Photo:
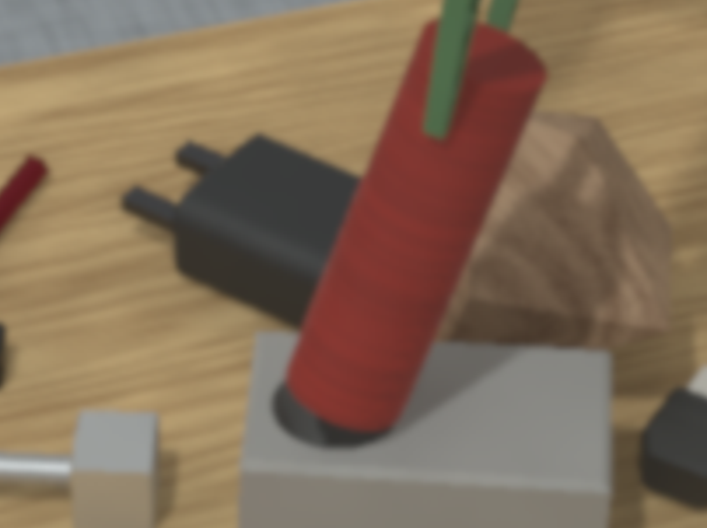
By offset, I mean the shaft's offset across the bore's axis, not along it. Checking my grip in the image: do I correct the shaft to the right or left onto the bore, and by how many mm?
Left, 1.5 mm
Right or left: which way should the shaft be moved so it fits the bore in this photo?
left
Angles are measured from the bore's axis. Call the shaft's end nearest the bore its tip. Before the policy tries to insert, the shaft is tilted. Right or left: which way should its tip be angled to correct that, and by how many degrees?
Right, 17 degrees
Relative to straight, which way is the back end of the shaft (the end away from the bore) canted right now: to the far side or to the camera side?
Far side
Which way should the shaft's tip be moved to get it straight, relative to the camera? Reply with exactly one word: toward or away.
away
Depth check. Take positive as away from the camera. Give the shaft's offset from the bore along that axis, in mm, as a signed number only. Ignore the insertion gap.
-2.8
